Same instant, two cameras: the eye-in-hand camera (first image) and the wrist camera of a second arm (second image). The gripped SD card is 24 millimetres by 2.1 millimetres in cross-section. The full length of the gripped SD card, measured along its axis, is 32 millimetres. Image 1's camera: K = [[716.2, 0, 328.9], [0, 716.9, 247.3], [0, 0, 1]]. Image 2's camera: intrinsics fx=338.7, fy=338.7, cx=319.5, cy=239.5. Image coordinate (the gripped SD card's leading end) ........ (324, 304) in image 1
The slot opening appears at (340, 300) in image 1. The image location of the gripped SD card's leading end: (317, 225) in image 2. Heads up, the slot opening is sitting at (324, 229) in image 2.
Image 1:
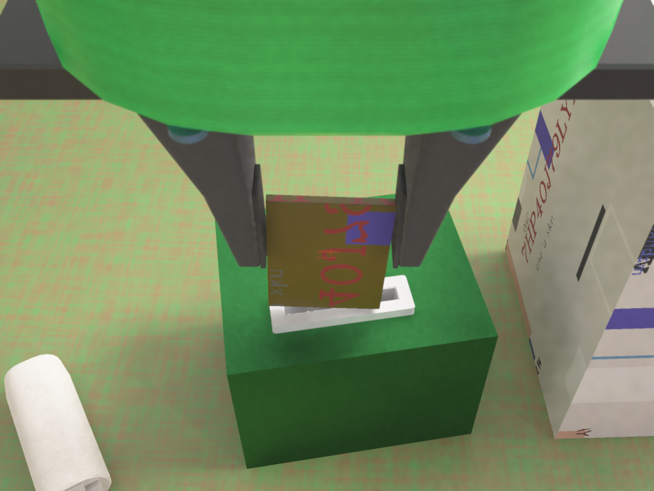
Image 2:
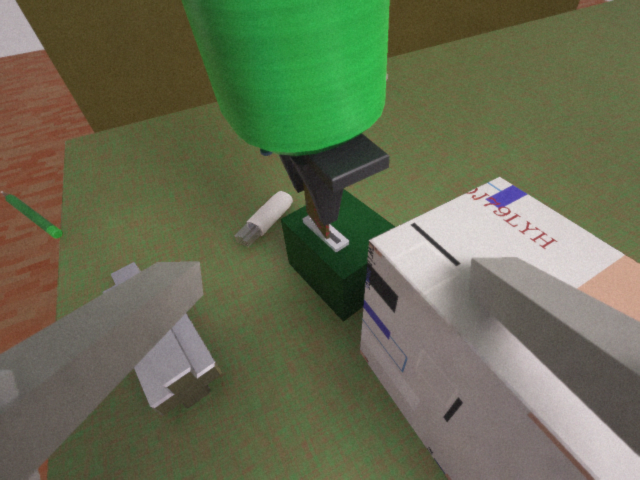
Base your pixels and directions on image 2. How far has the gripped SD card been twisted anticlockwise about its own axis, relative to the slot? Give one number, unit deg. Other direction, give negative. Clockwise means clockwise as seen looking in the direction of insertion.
-9.3

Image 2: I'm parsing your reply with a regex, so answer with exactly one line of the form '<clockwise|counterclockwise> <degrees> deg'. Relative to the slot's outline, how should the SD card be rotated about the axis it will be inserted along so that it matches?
counterclockwise 9.3 deg

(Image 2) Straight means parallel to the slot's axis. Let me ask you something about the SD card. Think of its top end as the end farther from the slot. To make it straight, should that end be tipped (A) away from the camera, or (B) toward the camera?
A

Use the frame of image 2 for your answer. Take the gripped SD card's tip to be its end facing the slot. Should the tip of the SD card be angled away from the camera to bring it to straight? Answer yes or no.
no

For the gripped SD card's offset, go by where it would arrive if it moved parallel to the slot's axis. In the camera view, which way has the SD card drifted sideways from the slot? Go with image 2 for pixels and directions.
To the left

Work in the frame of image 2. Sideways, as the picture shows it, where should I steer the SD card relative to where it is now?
Further right

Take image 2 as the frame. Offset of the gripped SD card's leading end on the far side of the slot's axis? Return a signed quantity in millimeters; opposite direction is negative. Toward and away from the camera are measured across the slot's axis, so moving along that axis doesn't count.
2.2

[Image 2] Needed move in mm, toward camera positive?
2.2 mm
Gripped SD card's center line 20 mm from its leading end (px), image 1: (328, 243)
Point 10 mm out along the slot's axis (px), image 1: (340, 270)
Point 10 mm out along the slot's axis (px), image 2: (324, 216)
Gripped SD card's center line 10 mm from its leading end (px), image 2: (316, 213)
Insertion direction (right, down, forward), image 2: [0.05, 0.67, 0.74]
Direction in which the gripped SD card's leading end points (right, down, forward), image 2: [0.04, 0.63, 0.78]
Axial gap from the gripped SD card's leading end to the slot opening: 1.9 mm
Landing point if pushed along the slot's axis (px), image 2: (317, 227)
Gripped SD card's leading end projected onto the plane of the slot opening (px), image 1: (324, 309)
